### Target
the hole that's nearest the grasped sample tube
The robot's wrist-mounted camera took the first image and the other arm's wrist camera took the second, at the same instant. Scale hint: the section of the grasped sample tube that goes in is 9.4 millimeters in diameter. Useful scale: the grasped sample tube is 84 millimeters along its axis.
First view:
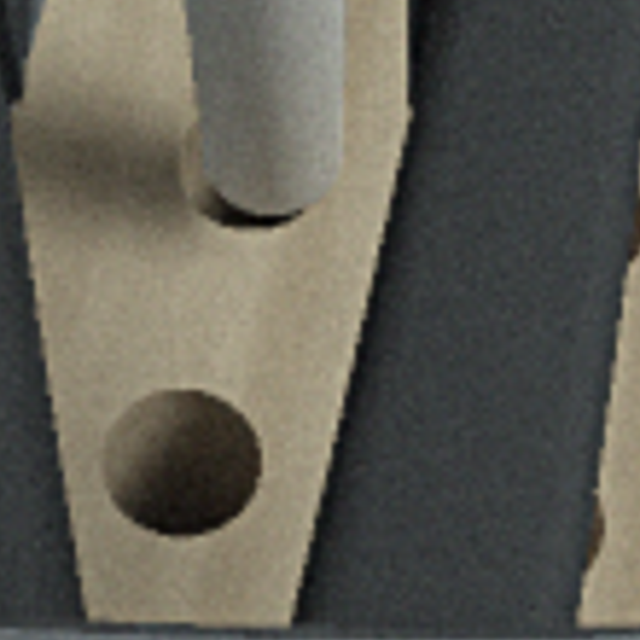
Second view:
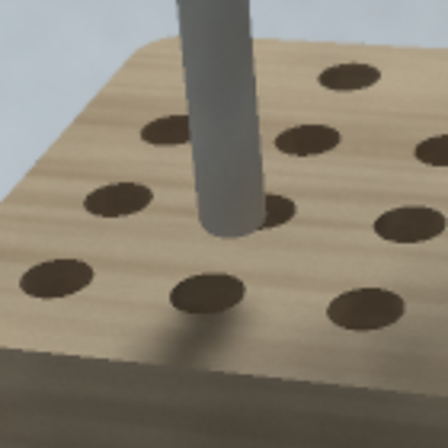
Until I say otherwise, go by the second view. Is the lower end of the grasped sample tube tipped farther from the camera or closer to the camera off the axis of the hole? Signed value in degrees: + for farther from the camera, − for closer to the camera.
1
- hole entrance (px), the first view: [252, 163]
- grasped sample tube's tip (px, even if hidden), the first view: [273, 156]
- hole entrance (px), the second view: [207, 293]
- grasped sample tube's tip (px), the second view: [233, 222]
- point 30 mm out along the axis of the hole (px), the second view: [182, 101]
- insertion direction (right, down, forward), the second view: [0.08, 0.88, 0.48]
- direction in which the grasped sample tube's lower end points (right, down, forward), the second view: [0.06, 0.87, 0.49]
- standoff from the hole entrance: 10 mm
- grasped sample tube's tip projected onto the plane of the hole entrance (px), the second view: [240, 286]
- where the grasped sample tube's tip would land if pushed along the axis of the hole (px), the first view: [274, 220]
